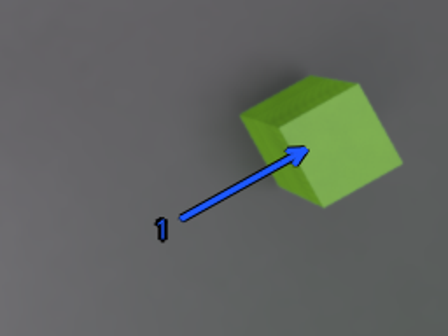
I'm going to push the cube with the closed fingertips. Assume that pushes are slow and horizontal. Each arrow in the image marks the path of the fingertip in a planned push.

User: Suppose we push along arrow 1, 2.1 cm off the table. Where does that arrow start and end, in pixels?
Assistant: From (182, 218) to (304, 150)

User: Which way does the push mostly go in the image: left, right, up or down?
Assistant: right

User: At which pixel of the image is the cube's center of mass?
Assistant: (316, 137)

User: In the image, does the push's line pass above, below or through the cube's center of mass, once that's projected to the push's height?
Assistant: Through it

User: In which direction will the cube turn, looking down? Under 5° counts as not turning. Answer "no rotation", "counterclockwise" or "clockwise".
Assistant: no rotation
